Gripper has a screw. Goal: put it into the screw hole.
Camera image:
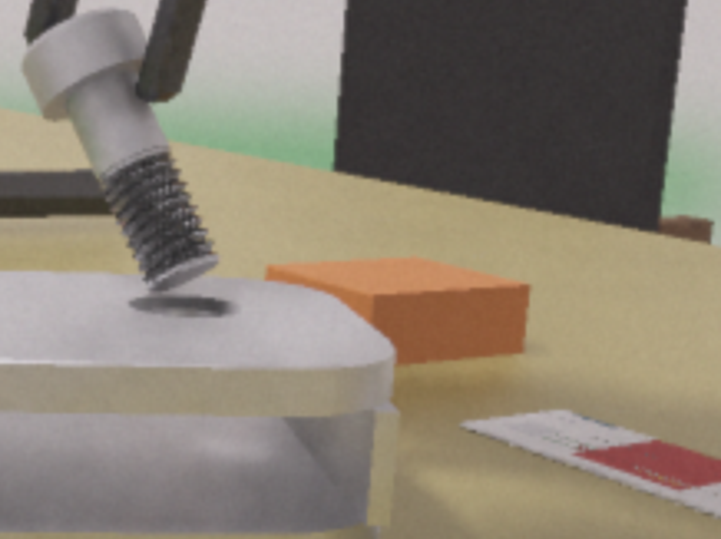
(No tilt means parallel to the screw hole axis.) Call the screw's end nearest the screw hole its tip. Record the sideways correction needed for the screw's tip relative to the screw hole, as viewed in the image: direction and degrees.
Left, 27°

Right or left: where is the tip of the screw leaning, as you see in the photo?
right

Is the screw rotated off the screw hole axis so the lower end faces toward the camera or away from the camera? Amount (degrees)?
toward, 20 degrees

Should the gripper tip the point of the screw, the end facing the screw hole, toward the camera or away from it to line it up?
Away from it

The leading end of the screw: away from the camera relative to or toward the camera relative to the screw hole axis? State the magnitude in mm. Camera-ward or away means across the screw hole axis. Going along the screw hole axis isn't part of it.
Hard to tell from this view: somewhere between 4.0 mm away and 15.0 mm away. A closer look or another angle would help.

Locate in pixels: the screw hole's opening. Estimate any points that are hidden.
x=185, y=306

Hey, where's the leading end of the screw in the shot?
x=185, y=276

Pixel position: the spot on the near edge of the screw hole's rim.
x=185, y=314

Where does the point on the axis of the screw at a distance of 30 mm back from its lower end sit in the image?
x=101, y=92

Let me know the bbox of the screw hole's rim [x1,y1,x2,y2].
[139, 297, 232, 315]

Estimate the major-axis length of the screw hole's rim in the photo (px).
93 px

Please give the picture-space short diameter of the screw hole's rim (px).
17 px

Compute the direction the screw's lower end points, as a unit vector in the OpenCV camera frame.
[0.41, 0.91, -0.11]

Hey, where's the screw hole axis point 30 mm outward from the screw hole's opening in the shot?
x=197, y=89

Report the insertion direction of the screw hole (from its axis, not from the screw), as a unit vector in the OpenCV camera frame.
[-0.05, 0.97, 0.24]

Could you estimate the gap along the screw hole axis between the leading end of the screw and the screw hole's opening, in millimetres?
3.1 mm

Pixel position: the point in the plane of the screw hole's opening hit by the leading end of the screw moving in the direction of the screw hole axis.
x=184, y=298

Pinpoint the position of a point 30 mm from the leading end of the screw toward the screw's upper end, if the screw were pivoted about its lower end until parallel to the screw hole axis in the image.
x=197, y=64

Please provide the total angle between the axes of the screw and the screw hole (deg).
33 degrees
